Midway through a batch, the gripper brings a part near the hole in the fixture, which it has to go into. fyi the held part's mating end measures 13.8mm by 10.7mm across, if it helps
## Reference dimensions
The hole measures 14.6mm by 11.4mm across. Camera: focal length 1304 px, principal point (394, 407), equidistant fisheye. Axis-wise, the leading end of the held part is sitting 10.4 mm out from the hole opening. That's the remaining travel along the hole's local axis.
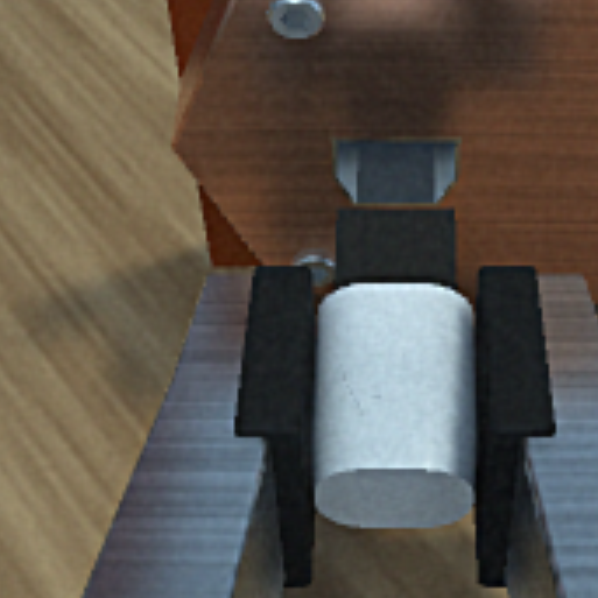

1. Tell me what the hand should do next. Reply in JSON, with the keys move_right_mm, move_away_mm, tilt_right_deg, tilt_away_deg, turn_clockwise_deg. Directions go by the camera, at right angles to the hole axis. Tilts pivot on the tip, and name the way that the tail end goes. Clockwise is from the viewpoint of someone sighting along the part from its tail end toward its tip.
{"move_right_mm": 0.0, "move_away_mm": 0.0, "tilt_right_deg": 0, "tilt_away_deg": 0, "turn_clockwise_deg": 0}
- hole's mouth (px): (396, 172)
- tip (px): (396, 235)
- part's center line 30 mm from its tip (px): (394, 449)
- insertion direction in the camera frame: [0.00, -0.84, 0.54]
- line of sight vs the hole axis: 46.8°
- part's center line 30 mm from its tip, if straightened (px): (395, 449)
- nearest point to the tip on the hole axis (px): (395, 235)
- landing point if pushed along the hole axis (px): (396, 172)
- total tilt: 0.3°
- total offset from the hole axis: 0 mm
